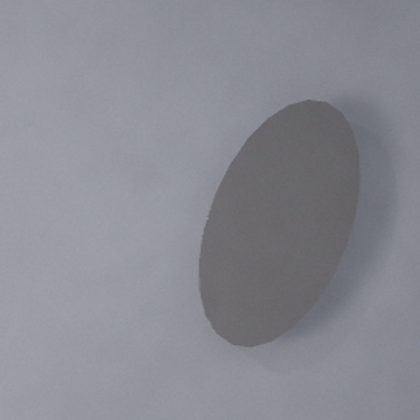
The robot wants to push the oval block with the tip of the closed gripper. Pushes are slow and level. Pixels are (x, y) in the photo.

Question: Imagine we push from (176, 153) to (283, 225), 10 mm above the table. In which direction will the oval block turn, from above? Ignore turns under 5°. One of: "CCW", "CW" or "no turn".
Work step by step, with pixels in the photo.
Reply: In the photo, it goes mostly right.
The center of mass is at (277, 222).
The push's line passes through the center of mass.
Pushing right, through the center of mass, slides it with almost no turn.
Answer: no turn
